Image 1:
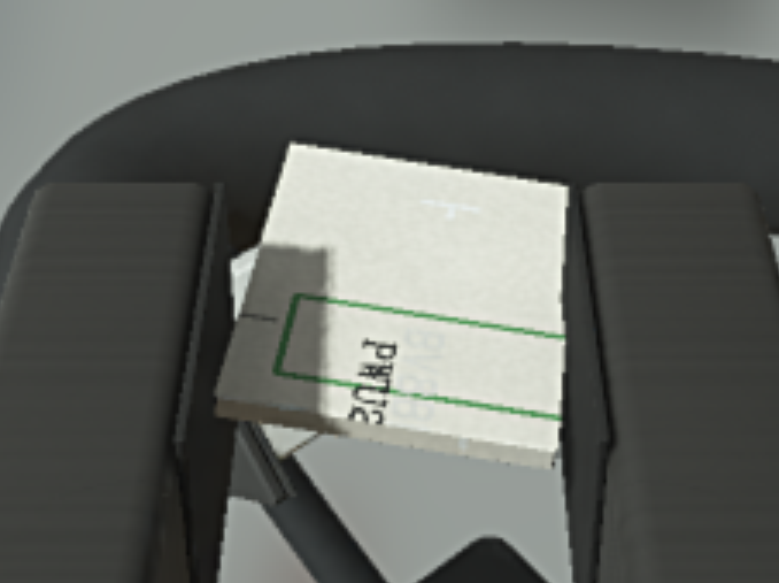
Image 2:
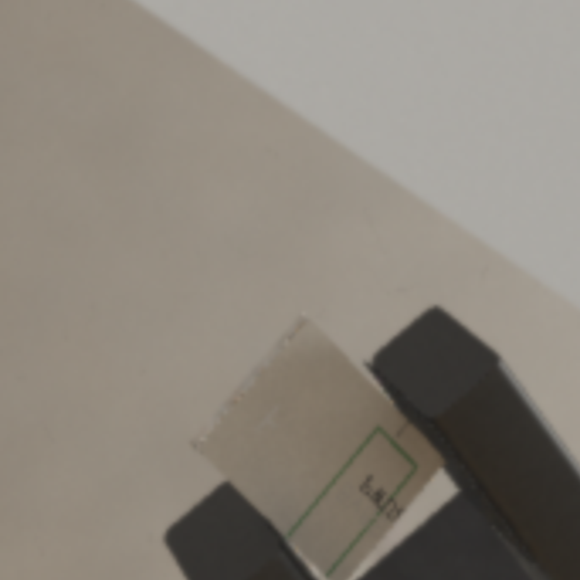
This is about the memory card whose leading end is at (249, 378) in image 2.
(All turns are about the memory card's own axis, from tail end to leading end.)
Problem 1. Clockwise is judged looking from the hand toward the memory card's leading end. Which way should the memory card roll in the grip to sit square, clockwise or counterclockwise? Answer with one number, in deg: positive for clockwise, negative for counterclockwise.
-6.5

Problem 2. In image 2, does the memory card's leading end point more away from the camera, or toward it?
Toward
